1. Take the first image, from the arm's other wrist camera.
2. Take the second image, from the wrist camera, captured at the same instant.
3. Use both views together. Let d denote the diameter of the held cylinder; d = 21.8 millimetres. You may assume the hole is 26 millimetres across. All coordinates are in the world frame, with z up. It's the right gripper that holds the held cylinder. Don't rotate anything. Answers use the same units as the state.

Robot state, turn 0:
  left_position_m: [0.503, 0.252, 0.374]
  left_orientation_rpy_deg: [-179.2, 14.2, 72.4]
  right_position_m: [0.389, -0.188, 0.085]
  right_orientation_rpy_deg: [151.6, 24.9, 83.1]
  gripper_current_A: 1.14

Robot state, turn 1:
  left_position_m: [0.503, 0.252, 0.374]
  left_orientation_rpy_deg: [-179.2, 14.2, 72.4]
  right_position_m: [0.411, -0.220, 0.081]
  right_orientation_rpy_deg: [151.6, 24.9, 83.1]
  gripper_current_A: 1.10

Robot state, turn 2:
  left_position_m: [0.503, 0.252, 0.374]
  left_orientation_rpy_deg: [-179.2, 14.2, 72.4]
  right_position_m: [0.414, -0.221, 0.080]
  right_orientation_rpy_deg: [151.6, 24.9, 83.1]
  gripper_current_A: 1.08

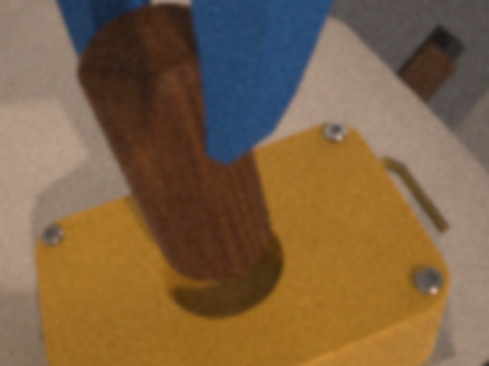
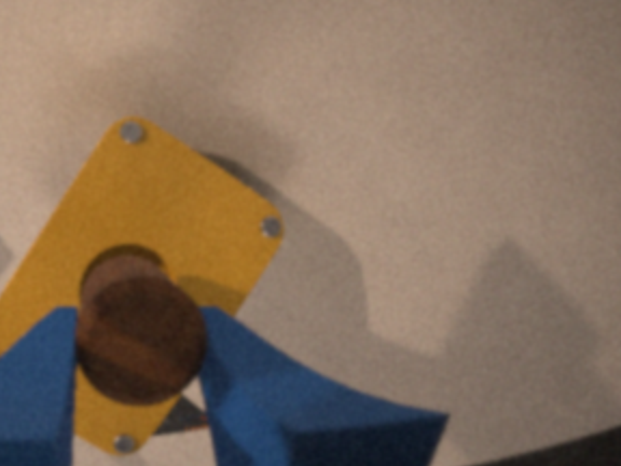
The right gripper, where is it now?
[0.414, -0.221, 0.080]
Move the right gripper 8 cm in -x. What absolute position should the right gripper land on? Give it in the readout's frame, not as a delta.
[0.334, -0.221, 0.080]
